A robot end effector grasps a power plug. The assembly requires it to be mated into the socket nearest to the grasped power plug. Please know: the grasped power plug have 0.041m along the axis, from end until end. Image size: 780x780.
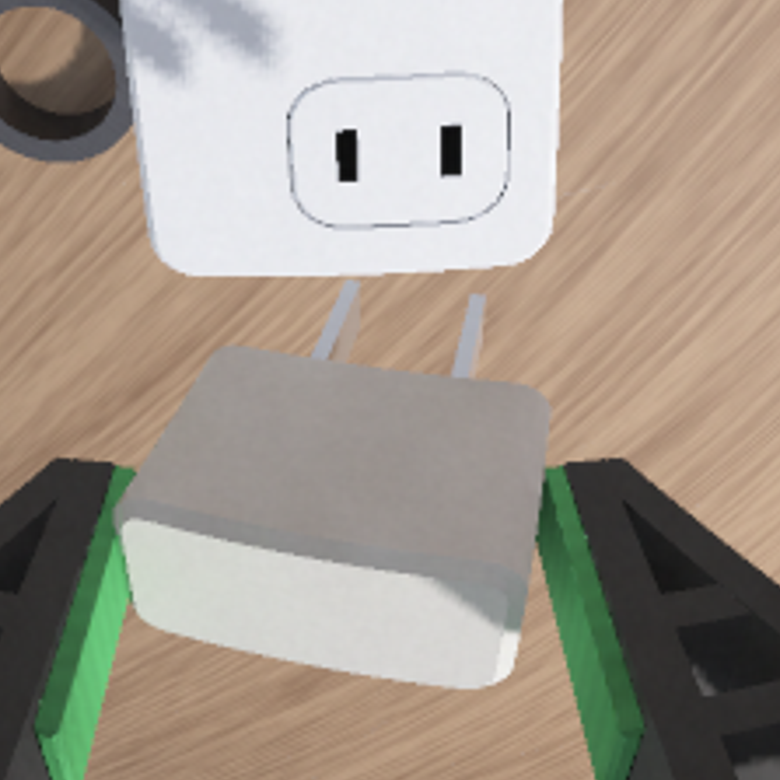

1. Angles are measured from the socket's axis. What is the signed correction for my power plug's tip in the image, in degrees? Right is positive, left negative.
-14°
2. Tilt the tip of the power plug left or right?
Left
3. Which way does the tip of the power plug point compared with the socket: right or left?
Right
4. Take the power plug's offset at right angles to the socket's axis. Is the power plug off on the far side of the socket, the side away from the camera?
Yes
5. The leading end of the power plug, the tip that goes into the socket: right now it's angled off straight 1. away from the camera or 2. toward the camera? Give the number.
1
